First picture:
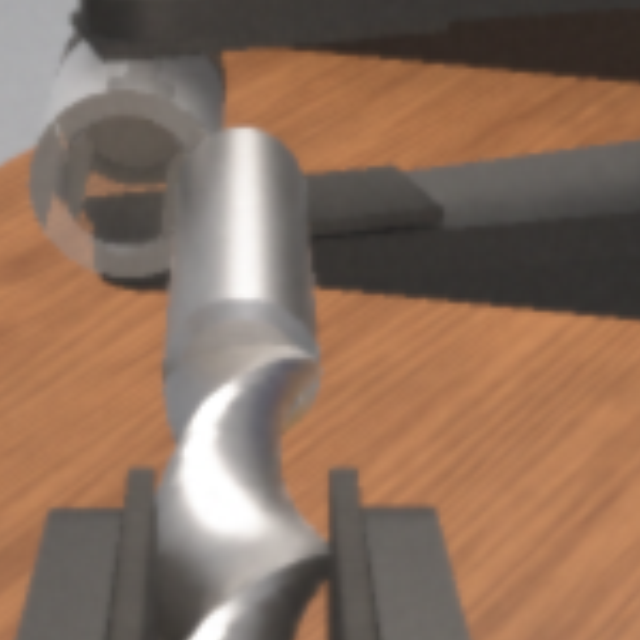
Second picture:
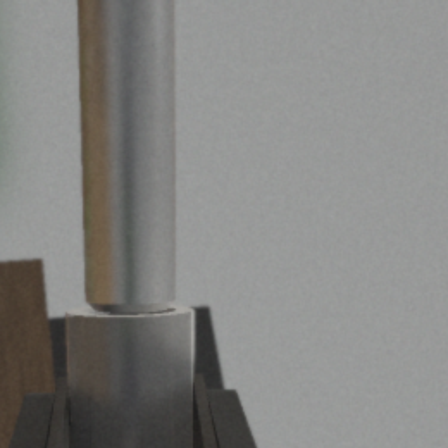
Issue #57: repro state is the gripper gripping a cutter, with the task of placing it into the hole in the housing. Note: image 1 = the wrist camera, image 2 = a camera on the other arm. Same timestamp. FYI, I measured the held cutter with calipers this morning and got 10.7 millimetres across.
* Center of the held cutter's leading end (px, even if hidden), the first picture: [241, 185]
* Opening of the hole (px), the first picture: [126, 185]
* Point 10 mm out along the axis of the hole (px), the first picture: [120, 223]
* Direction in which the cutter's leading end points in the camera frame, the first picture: [-0.01, -0.45, 0.89]
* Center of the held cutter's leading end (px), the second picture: [130, 309]
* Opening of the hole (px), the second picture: [129, 310]
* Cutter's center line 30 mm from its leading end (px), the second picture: [126, 36]
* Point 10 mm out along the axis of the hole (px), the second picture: [128, 231]
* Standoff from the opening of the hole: 1 mm
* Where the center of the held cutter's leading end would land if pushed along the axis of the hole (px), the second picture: [130, 318]
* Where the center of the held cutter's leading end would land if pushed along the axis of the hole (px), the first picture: [241, 182]
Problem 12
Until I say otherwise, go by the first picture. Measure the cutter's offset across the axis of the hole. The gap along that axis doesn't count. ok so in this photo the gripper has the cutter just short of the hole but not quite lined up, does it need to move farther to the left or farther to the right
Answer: farther to the left
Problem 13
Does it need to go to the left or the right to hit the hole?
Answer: left
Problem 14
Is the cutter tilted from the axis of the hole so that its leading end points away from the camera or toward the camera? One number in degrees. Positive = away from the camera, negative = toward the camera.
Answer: 0
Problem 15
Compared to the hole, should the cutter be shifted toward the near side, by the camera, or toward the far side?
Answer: Toward the far side, 1 mm.
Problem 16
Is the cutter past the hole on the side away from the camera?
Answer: No
